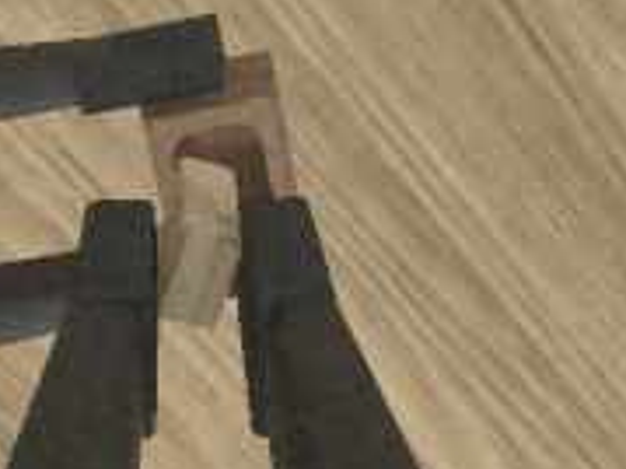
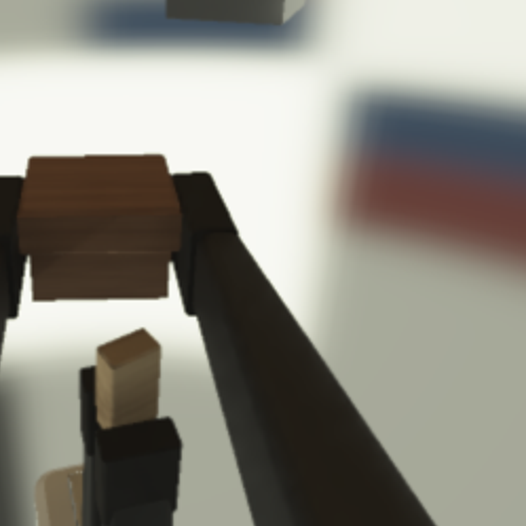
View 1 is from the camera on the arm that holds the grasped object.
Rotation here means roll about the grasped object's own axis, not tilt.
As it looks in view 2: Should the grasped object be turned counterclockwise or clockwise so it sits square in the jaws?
Clockwise
